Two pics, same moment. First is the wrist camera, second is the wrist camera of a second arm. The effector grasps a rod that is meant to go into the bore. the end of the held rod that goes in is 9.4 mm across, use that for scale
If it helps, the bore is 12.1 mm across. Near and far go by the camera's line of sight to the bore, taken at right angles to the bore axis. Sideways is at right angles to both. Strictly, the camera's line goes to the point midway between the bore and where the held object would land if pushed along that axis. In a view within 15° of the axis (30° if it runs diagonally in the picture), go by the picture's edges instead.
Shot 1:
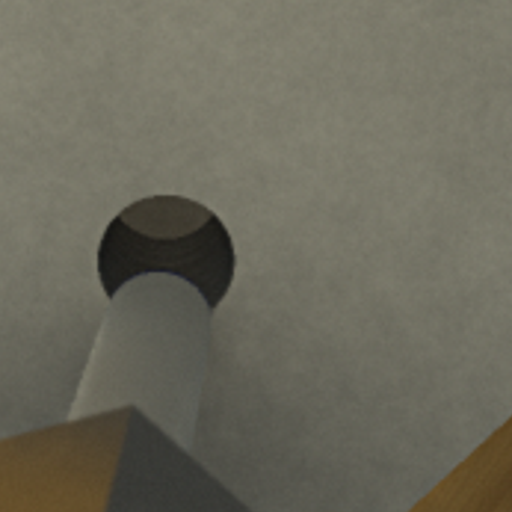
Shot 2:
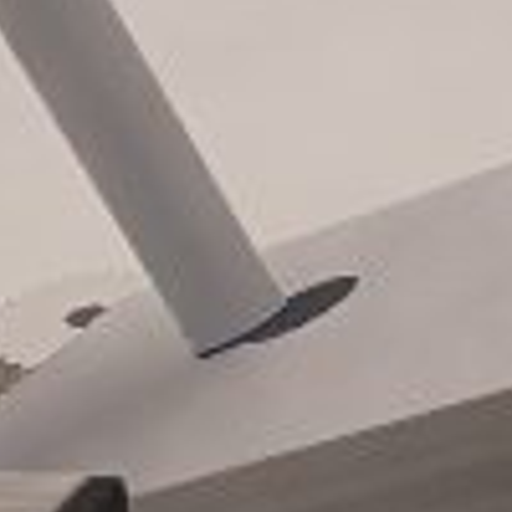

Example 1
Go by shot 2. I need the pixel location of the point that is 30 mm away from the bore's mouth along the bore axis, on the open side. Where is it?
(129, 11)

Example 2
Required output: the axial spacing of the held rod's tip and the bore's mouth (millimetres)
0.5 mm

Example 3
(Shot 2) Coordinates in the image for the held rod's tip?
(244, 332)

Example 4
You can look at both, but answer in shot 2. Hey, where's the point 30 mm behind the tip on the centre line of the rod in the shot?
(66, 34)

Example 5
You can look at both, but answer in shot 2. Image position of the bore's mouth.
(299, 309)

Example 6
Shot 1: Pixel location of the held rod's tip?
(159, 321)

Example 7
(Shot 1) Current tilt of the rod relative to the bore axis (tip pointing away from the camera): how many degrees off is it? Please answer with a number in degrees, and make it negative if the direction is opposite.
0

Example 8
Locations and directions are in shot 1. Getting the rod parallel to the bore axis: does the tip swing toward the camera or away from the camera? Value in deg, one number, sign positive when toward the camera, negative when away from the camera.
0

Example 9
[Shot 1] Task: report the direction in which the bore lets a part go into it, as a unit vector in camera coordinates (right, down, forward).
[0.01, -0.32, 0.95]

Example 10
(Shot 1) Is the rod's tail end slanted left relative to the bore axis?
Yes

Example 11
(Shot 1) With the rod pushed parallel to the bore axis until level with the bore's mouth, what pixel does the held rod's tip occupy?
(159, 319)

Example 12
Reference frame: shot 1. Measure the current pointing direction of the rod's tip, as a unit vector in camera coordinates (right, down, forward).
[0.08, -0.32, 0.94]

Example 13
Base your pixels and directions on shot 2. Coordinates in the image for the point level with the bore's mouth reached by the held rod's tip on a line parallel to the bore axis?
(246, 337)

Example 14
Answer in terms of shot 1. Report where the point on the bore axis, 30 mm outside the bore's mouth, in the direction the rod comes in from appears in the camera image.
(167, 372)

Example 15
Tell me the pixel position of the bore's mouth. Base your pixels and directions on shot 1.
(166, 261)

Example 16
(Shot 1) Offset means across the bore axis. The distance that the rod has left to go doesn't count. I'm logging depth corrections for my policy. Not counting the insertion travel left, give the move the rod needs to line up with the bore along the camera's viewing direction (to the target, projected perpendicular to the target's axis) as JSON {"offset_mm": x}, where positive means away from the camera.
{"offset_mm": -5.3}

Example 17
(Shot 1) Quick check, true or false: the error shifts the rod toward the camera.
False

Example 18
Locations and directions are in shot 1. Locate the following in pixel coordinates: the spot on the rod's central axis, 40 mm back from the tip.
(113, 494)
